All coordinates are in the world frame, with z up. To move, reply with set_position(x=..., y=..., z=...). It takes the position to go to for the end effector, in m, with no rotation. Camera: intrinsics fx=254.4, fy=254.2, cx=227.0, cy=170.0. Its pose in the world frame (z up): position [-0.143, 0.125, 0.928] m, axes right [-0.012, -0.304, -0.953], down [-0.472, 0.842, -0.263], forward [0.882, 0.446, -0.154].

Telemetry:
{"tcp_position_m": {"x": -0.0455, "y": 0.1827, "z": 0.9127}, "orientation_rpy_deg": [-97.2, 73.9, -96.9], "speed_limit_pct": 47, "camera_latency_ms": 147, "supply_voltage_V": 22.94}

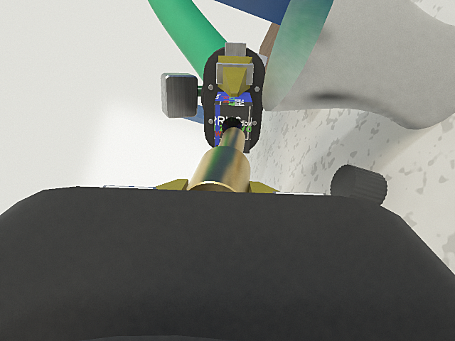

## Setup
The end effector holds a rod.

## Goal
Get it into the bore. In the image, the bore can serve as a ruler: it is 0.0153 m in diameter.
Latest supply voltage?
22.94 V
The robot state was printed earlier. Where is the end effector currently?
{"x": -0.0455, "y": 0.1827, "z": 0.9127}
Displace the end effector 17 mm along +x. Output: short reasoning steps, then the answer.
Now at {"x": -0.0455, "y": 0.1827, "z": 0.9127}
Move by {"x": 0.0170, "y": 0.0000, "z": 0.0000}
x: -0.0455 + 0.0170 = -0.0285
y: 0.1827 + 0.0000 = 0.1827
z: 0.9127 + 0.0000 = 0.9127
Answer: set_position(x=-0.0285, y=0.1827, z=0.9127)
